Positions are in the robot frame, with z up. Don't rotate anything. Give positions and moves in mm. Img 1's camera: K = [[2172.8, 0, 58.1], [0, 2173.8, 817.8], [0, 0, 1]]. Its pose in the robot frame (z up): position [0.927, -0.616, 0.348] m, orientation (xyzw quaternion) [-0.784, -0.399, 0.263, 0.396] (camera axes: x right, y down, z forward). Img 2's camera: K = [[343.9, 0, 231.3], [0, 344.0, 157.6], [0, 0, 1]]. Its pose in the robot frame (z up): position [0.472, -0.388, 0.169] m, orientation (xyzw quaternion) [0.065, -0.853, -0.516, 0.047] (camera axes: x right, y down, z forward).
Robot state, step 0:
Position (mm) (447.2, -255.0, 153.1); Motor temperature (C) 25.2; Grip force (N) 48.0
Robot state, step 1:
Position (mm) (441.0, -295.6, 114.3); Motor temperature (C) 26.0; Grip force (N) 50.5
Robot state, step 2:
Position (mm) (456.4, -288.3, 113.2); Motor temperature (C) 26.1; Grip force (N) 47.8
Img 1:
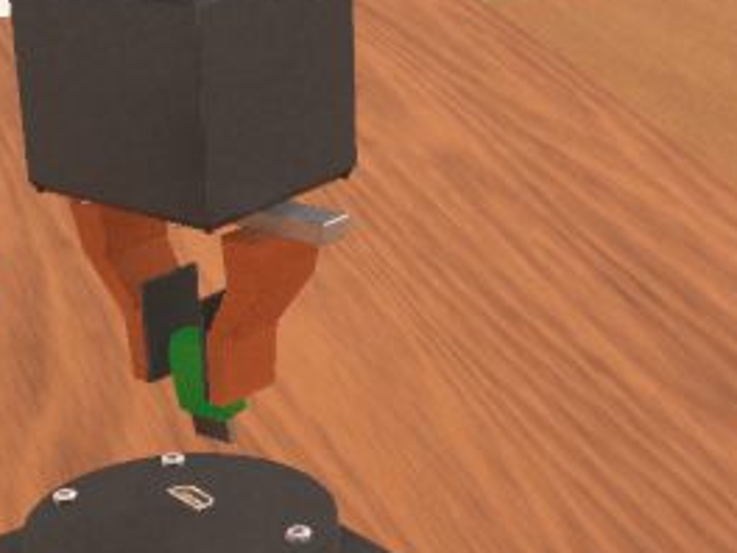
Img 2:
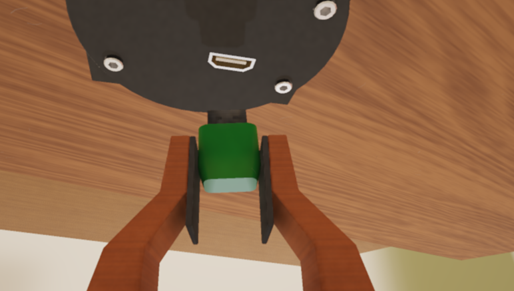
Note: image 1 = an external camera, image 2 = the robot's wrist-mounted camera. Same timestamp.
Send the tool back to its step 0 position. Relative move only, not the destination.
(-9.2, 33.3, 39.9)
